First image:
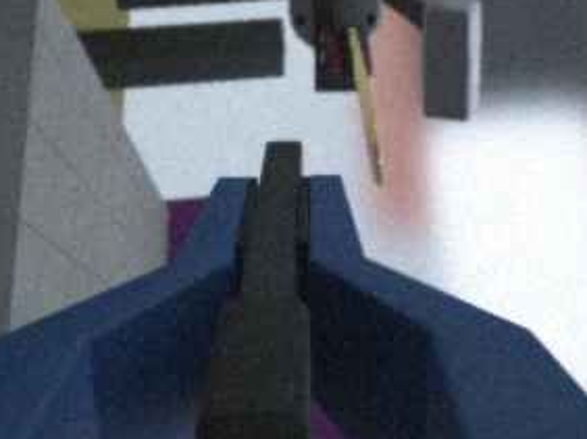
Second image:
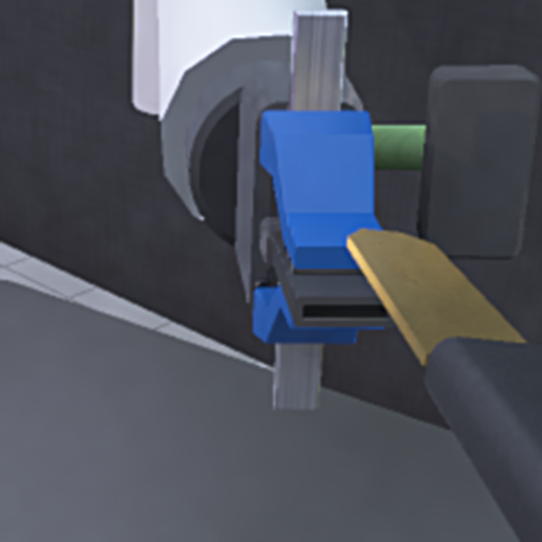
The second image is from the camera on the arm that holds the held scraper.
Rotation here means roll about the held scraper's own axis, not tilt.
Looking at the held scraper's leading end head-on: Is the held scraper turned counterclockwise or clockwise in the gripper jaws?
counterclockwise
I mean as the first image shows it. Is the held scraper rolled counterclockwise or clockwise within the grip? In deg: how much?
6° counterclockwise
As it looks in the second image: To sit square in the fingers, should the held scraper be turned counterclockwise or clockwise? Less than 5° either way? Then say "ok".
counterclockwise
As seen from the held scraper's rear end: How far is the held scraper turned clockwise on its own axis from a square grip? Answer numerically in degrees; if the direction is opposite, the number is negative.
6
